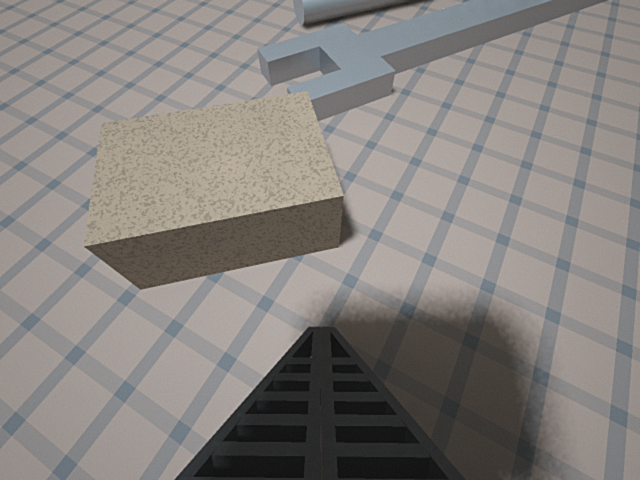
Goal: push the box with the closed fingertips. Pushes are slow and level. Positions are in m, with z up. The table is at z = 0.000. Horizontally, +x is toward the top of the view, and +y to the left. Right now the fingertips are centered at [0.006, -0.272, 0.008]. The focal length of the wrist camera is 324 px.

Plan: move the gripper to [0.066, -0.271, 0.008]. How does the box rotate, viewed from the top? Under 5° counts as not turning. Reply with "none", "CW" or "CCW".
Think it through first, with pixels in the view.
The push goes from [321, 336] to [317, 167].
In the view, it goes mostly up.
The center of mass is at [225, 188]. Projected to the push's height, it's at [230, 200].
The push's line passes right of the center of mass.
Pushing up, right of the center of mass, turns it counterclockwise.
Answer: CCW

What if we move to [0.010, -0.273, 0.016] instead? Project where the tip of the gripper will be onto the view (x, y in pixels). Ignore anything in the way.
[326, 312]

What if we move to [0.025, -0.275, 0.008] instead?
[331, 273]

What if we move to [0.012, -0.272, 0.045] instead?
[321, 251]

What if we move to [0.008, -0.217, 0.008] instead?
[119, 330]
